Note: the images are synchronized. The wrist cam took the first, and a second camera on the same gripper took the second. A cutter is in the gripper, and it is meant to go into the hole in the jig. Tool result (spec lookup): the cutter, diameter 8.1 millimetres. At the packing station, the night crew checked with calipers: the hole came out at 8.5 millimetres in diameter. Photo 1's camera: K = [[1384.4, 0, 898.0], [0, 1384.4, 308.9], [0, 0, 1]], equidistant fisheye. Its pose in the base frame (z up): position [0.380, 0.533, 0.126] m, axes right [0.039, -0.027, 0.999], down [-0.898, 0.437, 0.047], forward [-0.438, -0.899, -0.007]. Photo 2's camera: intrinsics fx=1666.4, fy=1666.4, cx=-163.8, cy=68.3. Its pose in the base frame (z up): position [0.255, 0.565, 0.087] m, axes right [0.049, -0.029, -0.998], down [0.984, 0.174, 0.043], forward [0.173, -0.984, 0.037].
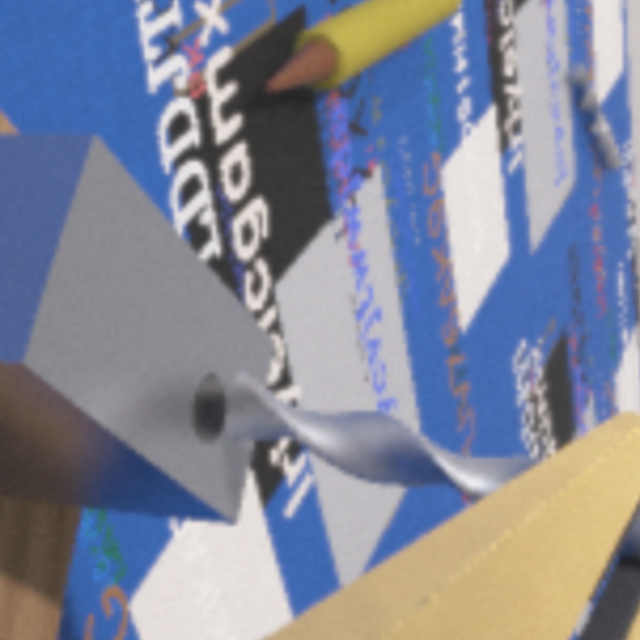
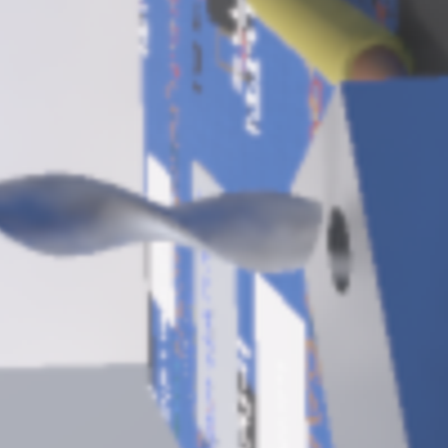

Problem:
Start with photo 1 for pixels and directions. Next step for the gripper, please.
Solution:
Swing the cutter's rear end 11° toward the top of the picture, pivoting on its leading end. Move the cutter 0.9 mm toward the bottom of the picture and 2.9 mm to the near side. Then push it straight in.
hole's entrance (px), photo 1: (209,410)
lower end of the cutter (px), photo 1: (236,404)
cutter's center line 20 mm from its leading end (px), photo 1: (382,449)
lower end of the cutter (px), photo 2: (309,235)
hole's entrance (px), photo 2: (339,250)
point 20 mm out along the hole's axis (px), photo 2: (130,258)
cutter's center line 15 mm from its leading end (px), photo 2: (161,223)
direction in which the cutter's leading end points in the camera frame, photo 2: [0.99, 0.09, 0.11]
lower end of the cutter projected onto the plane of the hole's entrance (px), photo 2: (331,234)
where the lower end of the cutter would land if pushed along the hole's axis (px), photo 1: (221,403)
